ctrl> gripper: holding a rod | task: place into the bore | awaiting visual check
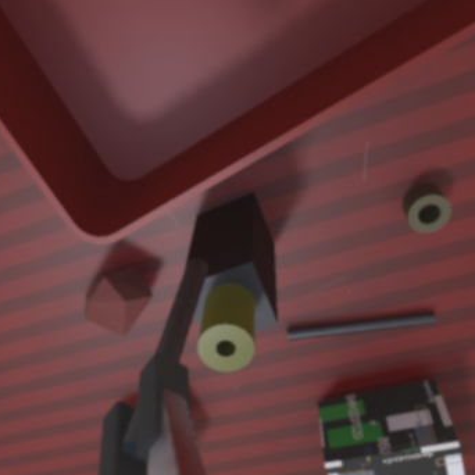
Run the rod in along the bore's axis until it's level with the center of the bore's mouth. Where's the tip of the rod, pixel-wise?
(201,245)
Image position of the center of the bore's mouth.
(225,348)
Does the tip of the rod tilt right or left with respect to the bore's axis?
Right
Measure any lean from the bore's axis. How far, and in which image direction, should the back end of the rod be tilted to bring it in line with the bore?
6° to the right
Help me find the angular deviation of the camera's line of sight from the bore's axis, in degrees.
33
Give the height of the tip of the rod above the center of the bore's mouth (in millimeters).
13.5
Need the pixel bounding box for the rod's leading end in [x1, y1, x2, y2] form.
[186, 258, 208, 276]
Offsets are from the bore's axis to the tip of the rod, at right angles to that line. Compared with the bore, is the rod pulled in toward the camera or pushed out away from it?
Pulled in
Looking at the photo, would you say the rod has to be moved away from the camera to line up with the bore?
Yes
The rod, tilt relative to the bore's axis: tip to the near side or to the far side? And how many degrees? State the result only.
11° to the near side
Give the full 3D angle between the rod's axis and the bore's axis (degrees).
12
